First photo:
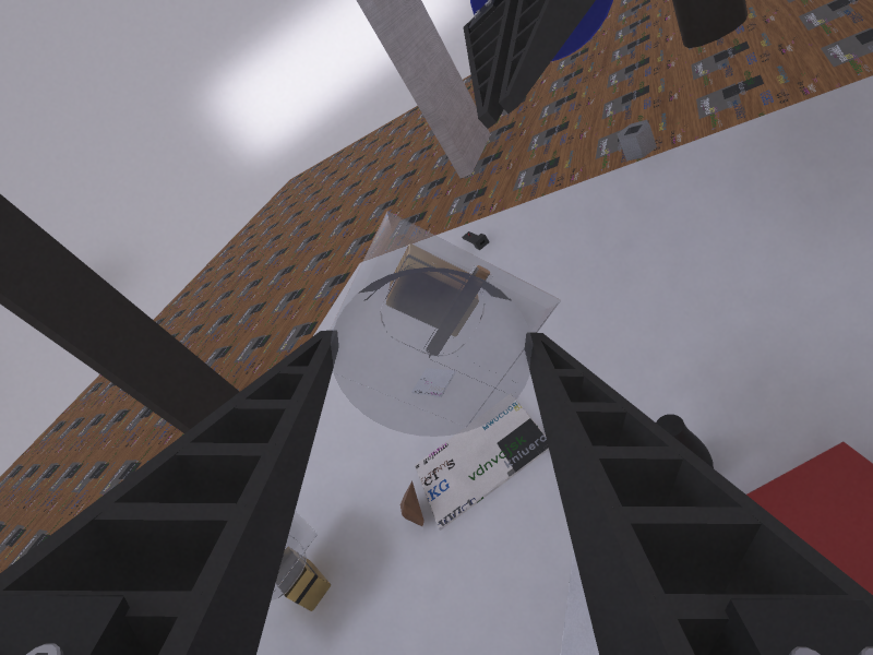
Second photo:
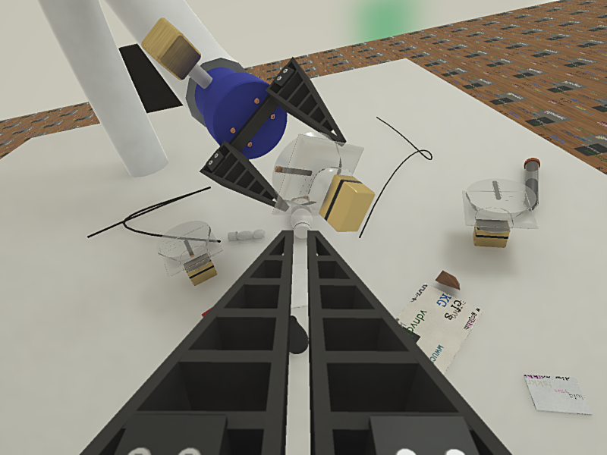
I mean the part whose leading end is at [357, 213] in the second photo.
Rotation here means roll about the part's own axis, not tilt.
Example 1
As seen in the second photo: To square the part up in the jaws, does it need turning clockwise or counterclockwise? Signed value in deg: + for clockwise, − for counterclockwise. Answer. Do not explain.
27
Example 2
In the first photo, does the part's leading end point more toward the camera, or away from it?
Away
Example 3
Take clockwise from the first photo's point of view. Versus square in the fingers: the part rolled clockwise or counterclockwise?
Clockwise
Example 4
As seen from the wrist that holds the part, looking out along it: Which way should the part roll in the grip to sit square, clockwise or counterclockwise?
Counterclockwise
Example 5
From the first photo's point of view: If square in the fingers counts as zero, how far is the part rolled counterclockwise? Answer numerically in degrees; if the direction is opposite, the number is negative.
-27
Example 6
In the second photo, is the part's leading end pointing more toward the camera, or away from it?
Toward
